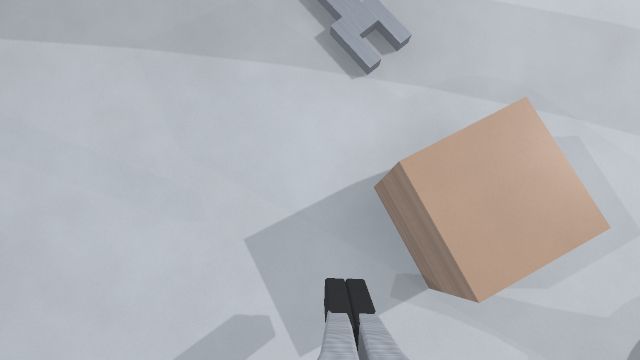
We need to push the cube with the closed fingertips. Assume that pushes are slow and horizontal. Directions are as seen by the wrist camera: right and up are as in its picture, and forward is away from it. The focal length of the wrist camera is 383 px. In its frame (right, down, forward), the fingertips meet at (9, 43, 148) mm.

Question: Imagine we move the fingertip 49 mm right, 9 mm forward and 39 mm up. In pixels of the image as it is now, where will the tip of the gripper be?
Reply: (461, 191)

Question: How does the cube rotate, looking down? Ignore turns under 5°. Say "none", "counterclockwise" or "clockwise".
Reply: clockwise
